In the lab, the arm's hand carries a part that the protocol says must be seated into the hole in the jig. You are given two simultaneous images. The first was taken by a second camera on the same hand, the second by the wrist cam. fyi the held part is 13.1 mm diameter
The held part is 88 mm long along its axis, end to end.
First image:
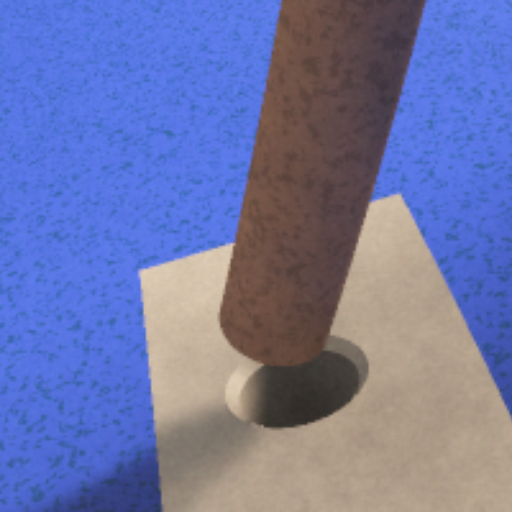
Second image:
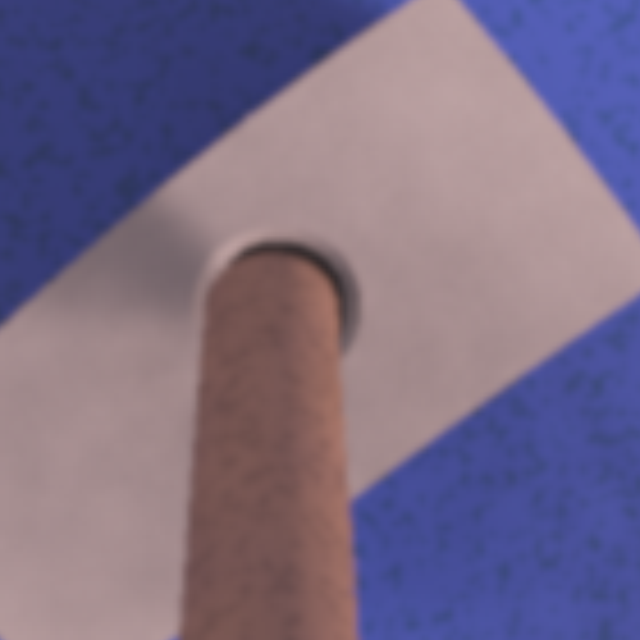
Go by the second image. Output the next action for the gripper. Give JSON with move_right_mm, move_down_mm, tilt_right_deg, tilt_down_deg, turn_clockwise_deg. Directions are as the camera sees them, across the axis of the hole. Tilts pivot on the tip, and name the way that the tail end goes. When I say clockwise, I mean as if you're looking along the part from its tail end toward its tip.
{"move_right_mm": 0.6, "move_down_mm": 0.6, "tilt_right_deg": -1, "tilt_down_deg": -27, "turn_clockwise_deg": 0}
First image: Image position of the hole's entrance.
(296, 379)
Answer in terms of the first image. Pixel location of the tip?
(273, 326)
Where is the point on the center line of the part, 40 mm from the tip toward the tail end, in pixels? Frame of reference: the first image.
(342, 46)
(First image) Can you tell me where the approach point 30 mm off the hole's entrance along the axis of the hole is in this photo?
(232, 163)
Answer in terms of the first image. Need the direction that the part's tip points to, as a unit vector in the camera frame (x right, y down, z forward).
[0.00, 0.66, 0.75]
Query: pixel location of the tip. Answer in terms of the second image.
(270, 306)
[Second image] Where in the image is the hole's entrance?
(277, 307)
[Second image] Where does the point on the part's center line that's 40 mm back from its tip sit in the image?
(268, 572)
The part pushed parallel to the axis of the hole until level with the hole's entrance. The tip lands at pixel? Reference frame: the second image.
(271, 301)
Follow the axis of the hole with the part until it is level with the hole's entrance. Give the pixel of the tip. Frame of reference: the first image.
(289, 381)
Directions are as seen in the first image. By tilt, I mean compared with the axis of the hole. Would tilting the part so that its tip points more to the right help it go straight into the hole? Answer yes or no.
yes
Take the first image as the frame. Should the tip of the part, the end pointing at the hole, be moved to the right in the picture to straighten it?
Yes
